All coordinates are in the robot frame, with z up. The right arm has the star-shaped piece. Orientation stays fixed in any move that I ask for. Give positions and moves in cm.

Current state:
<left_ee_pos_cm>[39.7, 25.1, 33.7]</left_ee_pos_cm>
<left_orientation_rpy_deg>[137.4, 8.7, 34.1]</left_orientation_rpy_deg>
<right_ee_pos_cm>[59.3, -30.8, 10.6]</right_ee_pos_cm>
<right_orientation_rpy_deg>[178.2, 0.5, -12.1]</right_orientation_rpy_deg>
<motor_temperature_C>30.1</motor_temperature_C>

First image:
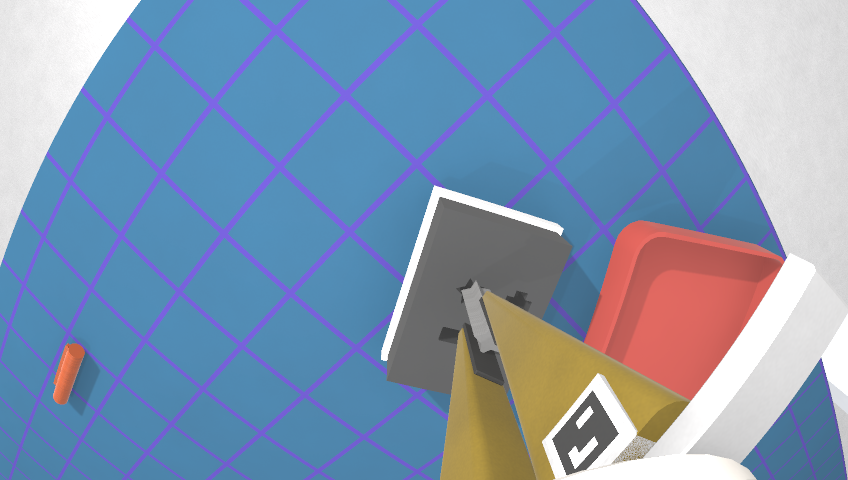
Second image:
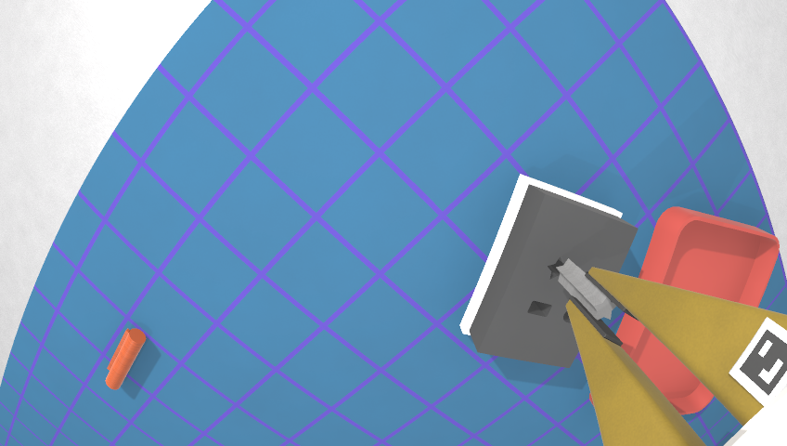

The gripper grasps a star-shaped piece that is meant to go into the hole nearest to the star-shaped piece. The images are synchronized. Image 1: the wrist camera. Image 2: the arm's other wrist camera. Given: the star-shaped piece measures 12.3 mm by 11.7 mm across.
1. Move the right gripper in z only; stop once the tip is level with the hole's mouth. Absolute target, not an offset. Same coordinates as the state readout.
[59.3, -30.8, 9.9]

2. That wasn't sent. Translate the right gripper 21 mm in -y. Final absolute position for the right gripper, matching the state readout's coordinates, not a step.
[59.3, -32.9, 10.6]

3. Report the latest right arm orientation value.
[178.2, 0.5, -12.1]
